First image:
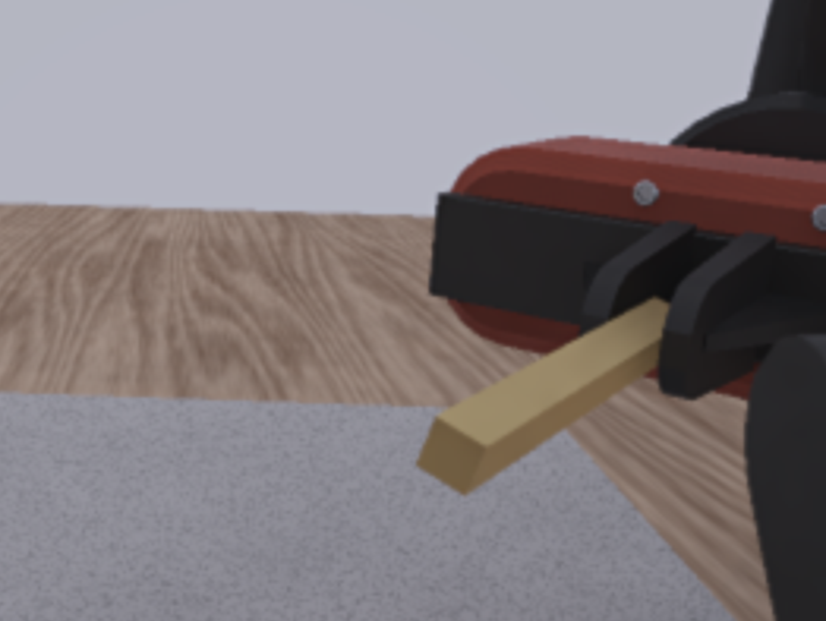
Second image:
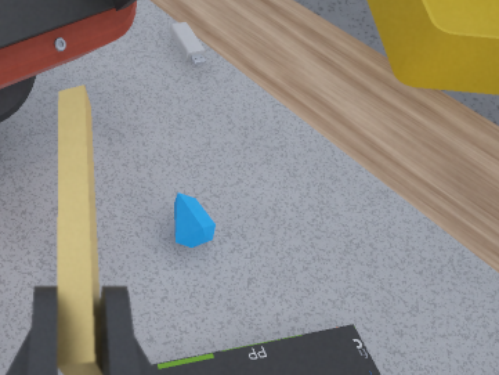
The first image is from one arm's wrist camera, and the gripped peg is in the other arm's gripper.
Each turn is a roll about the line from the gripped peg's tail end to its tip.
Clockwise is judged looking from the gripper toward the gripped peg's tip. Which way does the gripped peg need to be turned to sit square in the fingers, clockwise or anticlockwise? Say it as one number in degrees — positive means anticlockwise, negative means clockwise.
-17
